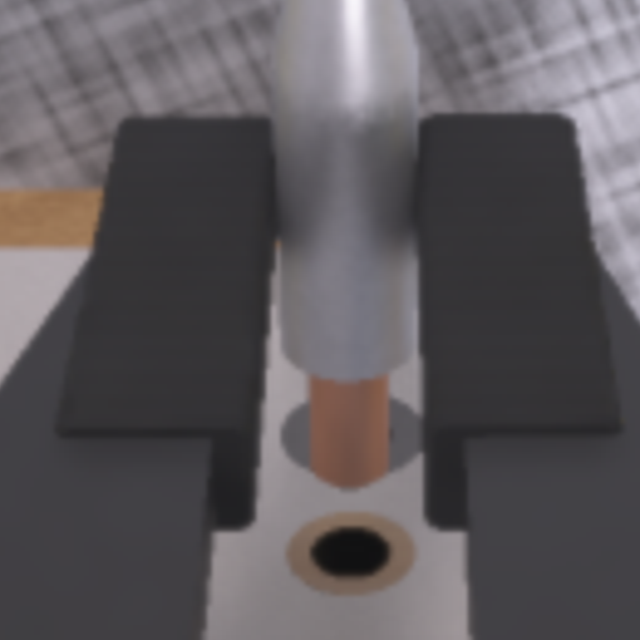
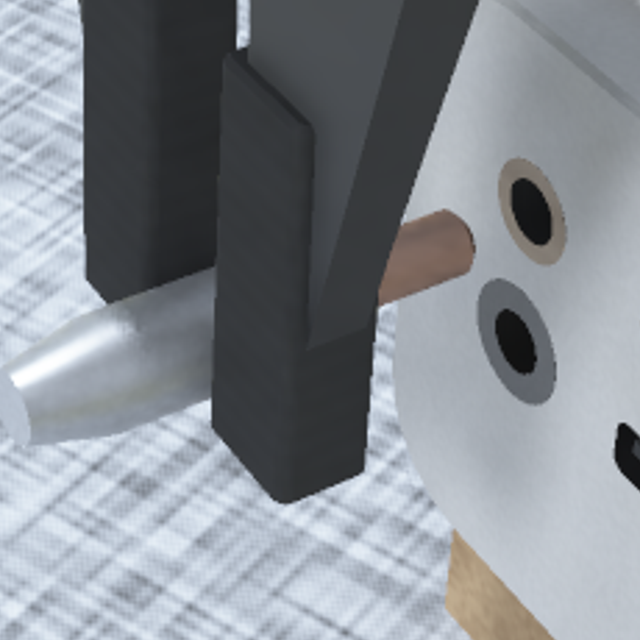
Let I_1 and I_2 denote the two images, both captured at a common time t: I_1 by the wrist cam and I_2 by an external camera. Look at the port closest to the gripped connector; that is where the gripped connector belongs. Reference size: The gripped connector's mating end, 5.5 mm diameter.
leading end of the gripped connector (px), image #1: [350, 472]
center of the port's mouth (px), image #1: [351, 552]
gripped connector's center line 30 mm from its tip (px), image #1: [345, 92]
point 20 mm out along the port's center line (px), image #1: [348, 316]
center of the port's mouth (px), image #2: [531, 211]
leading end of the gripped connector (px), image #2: [461, 238]
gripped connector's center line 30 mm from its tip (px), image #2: [132, 362]
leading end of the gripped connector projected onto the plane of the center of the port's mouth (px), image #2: [531, 212]
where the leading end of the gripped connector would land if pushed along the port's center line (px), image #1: [351, 552]
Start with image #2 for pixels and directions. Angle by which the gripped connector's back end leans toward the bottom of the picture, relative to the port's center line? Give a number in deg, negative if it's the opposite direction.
0
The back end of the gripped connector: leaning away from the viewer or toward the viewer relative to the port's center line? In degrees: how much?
0°
